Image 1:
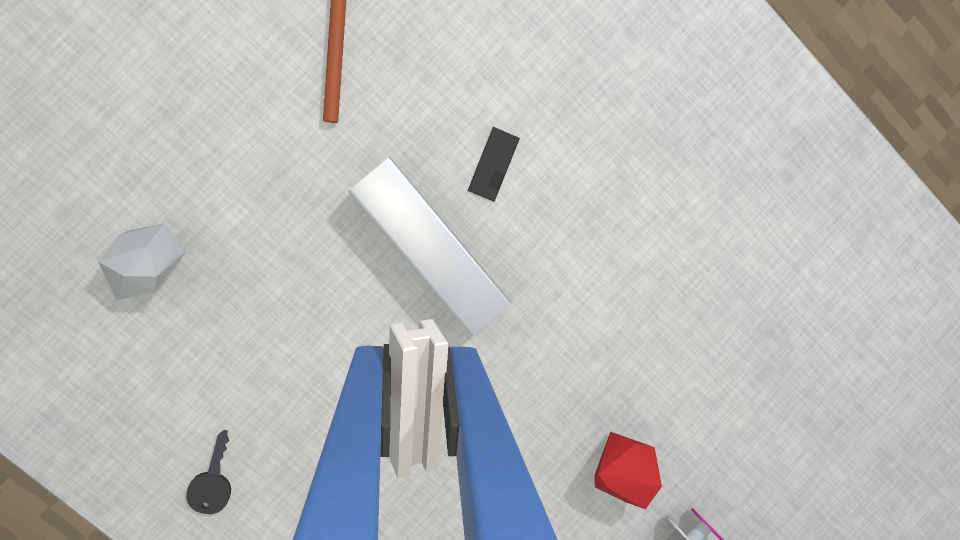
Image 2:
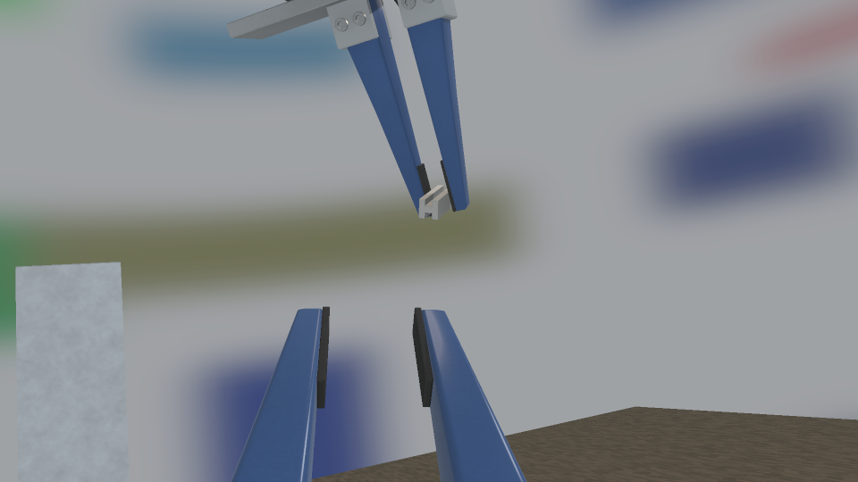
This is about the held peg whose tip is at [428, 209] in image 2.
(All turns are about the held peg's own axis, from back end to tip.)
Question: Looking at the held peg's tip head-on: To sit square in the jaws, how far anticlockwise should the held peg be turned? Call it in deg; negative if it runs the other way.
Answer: +16
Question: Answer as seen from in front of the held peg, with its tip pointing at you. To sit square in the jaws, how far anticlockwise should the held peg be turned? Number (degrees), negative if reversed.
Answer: +16
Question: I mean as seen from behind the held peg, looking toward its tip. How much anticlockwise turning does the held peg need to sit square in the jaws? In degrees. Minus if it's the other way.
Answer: -16
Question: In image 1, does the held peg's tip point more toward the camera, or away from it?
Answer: away
